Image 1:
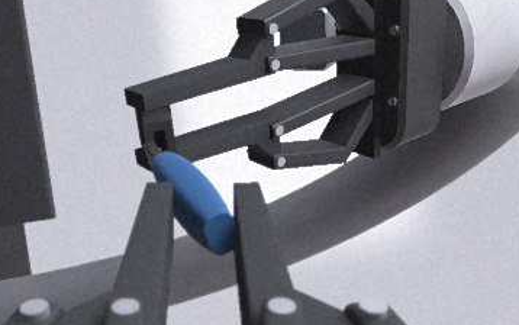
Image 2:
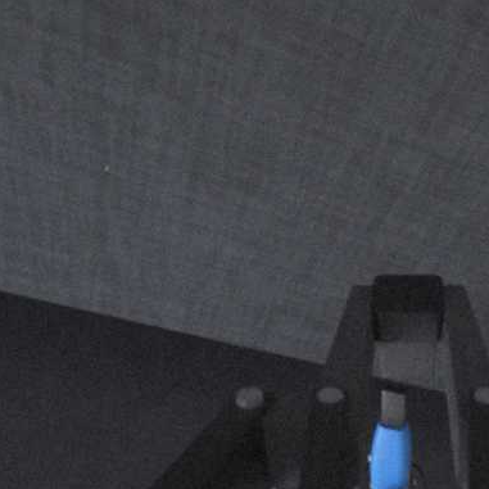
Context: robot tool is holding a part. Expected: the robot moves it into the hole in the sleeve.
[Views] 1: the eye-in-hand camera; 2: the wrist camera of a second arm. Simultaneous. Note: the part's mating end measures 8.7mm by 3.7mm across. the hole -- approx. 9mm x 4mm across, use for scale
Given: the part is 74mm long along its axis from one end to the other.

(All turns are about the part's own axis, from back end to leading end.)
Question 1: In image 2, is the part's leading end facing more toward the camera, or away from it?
Toward

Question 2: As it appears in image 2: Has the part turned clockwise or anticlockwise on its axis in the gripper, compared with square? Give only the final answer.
Clockwise

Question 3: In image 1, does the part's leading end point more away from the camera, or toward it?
Away

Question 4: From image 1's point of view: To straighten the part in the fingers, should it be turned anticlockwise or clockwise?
Clockwise

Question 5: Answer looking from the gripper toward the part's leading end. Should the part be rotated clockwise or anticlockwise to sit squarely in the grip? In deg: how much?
Clockwise, 19°
